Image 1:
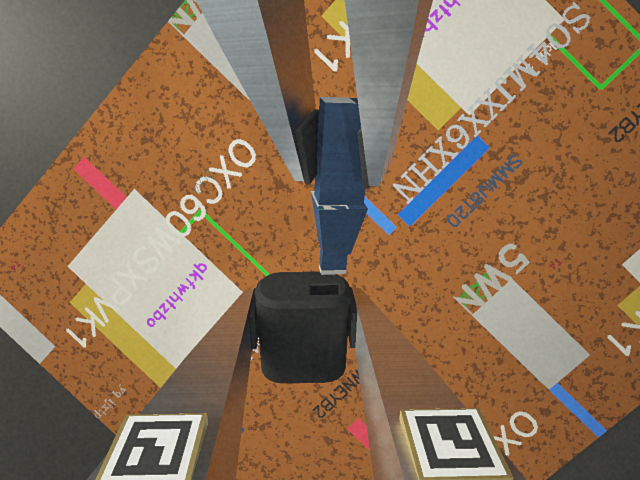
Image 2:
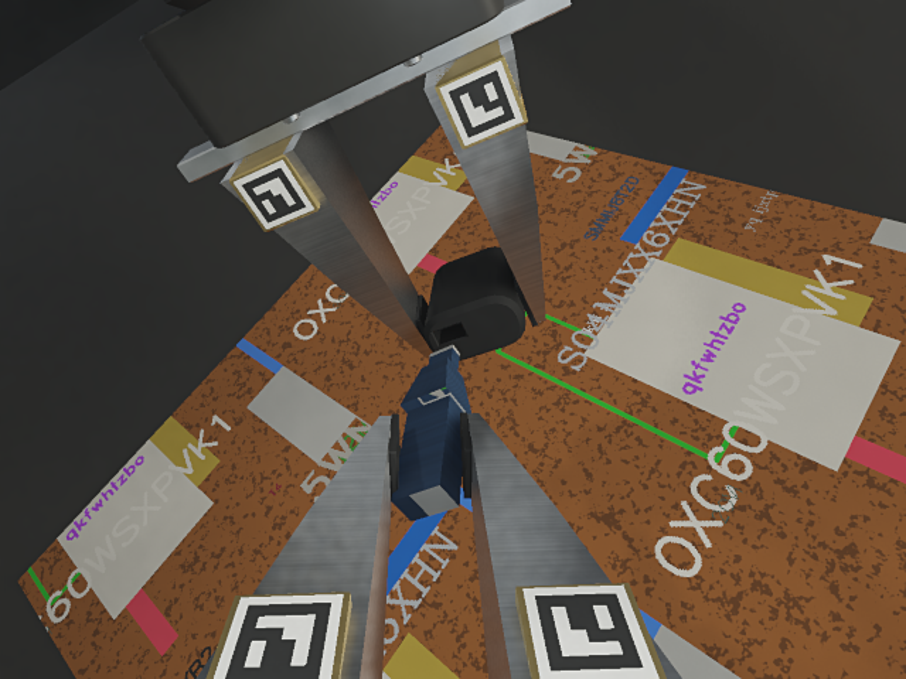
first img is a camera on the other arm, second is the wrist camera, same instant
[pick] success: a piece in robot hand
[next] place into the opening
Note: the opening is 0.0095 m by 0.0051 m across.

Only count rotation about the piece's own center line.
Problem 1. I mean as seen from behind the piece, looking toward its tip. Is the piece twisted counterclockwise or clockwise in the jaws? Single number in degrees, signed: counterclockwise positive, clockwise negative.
32

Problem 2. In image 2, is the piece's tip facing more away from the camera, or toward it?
Away
